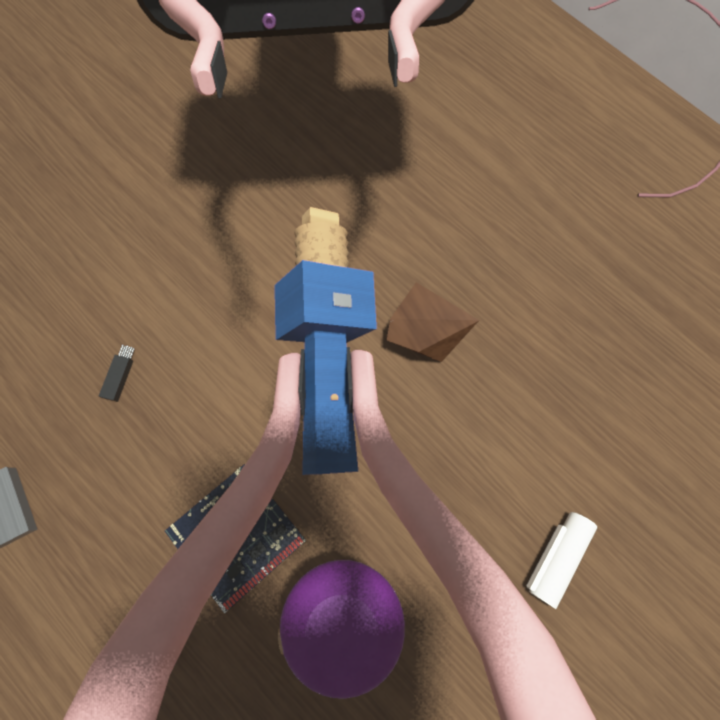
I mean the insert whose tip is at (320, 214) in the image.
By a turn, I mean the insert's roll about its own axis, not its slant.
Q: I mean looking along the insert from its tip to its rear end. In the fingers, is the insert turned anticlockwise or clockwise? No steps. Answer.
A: Anticlockwise
